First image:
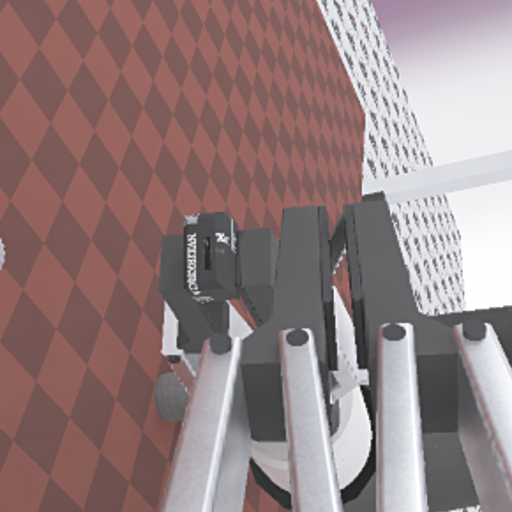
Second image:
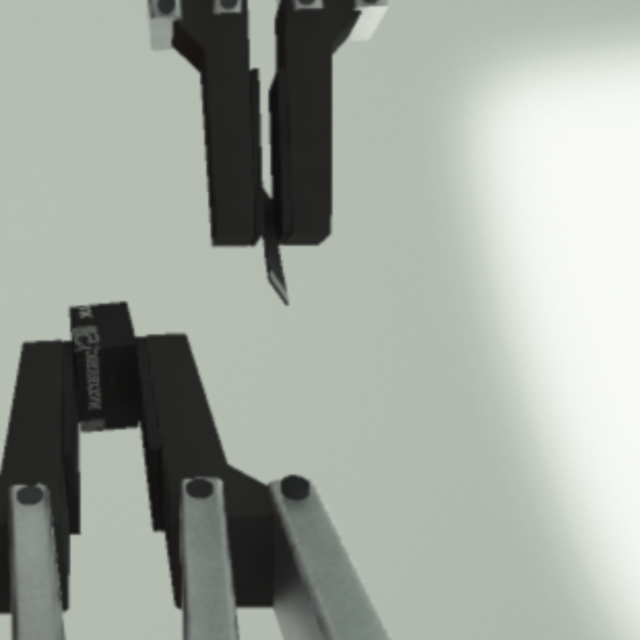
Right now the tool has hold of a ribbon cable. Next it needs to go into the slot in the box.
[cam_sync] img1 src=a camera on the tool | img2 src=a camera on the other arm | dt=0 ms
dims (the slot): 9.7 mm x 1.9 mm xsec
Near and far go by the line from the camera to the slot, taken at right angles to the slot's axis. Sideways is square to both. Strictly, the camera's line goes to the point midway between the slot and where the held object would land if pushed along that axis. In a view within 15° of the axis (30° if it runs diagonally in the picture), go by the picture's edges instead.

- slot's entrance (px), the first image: (207, 253)
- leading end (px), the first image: (338, 262)
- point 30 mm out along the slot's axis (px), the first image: (171, 225)
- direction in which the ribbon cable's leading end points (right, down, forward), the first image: [0.12, 0.34, 0.93]
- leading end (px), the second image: (278, 292)
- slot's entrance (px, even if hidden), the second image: (106, 334)
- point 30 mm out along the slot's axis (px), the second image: (91, 262)
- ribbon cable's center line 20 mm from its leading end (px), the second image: (270, 240)
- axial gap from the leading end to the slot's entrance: 0.4 mm
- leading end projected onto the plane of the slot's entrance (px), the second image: (279, 293)
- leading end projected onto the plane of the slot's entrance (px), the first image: (338, 262)
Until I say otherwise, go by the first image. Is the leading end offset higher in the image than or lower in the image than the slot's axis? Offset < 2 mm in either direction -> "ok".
lower
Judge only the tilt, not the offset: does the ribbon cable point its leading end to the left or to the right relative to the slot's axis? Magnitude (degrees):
10 degrees left
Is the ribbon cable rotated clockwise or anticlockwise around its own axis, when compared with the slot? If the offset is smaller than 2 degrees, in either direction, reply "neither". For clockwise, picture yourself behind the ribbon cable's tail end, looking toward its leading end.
clockwise
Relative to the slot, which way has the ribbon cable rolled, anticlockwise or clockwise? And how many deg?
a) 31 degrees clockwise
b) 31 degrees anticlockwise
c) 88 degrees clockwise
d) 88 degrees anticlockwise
a
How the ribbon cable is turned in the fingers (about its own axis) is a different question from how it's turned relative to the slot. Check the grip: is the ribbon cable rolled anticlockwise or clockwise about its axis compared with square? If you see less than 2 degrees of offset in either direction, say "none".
clockwise
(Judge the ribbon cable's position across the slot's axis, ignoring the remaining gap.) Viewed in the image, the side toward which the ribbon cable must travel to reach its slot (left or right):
Left
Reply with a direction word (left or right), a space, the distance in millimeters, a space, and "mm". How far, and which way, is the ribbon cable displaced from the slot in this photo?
right 39.8 mm
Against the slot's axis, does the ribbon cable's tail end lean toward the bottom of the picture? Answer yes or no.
yes
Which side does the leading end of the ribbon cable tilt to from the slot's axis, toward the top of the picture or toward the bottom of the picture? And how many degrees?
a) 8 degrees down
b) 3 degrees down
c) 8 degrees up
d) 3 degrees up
d
